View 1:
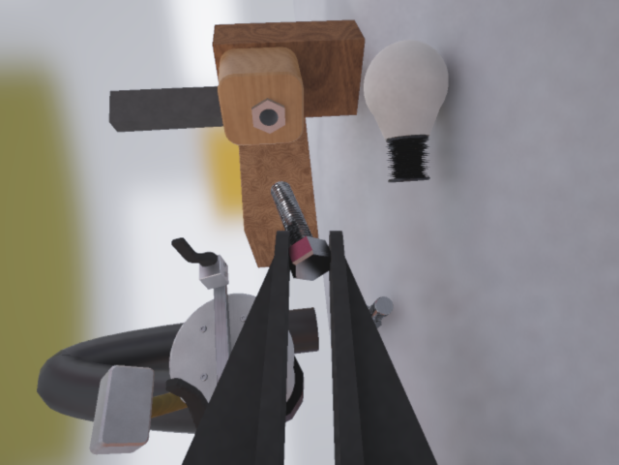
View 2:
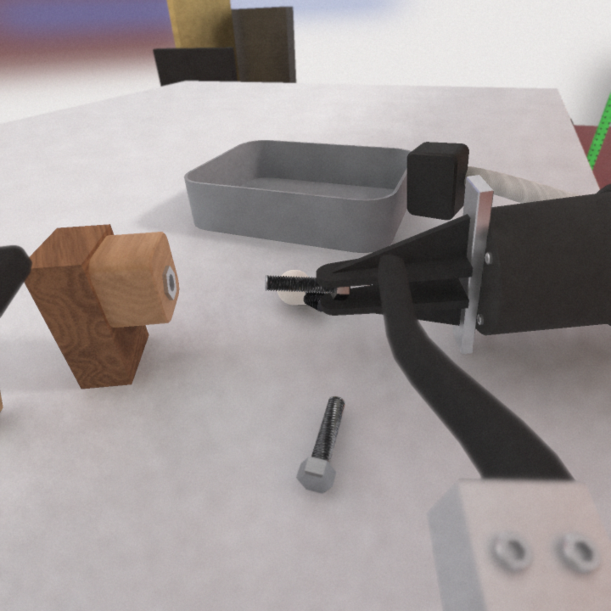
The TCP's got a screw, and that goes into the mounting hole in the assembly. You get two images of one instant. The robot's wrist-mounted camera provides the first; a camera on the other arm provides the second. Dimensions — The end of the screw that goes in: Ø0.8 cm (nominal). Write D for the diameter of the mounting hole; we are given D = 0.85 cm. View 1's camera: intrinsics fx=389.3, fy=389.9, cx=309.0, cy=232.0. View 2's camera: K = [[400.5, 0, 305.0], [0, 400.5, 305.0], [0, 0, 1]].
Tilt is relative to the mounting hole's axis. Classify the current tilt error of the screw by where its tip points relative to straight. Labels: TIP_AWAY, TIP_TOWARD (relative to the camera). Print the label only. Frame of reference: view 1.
TIP_AWAY
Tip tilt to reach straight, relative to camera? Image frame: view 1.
3° toward the camera.
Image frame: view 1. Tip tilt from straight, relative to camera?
3° away from the camera.
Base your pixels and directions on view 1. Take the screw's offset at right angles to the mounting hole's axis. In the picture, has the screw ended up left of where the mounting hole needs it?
No
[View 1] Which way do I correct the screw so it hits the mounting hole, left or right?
left
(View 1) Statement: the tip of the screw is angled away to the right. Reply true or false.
false
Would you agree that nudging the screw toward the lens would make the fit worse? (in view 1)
No
